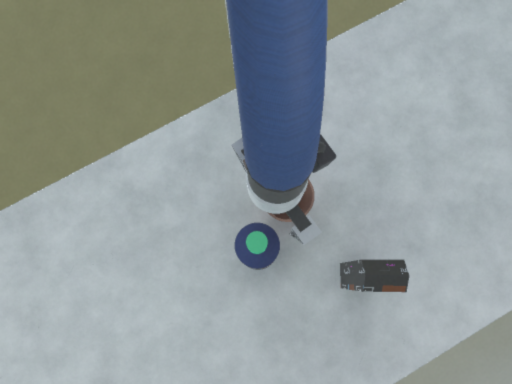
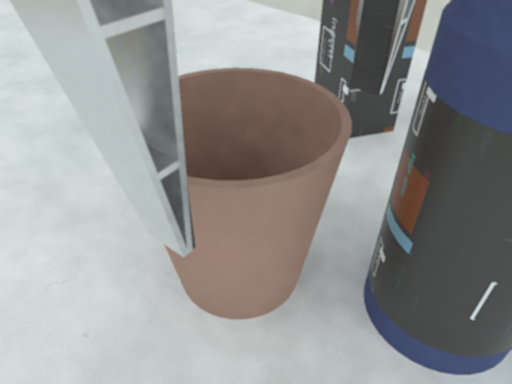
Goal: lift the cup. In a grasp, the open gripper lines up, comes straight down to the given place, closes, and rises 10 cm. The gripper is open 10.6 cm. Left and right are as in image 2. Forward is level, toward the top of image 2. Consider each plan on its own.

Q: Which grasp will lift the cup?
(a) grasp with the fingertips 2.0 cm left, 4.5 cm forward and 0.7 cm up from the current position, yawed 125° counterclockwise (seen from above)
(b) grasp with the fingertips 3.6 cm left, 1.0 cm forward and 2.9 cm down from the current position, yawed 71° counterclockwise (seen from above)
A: (b)
